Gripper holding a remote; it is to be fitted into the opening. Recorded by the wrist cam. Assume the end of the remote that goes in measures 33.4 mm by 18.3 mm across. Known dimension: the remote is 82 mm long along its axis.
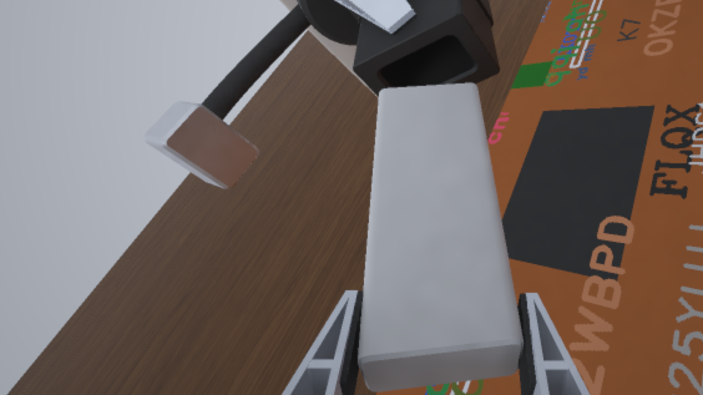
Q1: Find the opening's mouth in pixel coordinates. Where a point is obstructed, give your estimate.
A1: [427, 70]
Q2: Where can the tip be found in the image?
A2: [429, 104]
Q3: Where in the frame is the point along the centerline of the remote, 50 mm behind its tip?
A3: [436, 232]
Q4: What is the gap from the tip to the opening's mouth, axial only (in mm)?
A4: 21.8 mm
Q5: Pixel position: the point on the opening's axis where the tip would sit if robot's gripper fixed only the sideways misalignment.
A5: [428, 110]
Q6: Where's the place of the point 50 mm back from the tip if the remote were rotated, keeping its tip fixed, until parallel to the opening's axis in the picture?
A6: [432, 236]
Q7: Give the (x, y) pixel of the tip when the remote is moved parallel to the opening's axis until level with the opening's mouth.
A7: [428, 64]
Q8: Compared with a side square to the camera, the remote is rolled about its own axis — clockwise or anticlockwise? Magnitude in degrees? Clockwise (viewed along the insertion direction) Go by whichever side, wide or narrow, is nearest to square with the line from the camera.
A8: Anticlockwise, 1 degree
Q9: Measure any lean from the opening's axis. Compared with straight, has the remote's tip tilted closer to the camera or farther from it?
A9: Farther from the camera.
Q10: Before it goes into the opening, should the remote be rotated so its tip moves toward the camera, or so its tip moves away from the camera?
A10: It should be rotated so its tip moves toward the camera.
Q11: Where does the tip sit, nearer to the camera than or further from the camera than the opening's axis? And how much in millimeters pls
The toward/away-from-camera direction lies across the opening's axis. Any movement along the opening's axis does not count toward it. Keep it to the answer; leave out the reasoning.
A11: Nearer, 3.0 mm
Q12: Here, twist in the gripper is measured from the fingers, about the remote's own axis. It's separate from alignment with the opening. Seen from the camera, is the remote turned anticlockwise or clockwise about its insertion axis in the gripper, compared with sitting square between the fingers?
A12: Anticlockwise
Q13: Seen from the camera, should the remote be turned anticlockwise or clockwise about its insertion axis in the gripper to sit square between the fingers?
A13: Clockwise
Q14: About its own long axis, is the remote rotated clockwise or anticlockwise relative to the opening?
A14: Clockwise
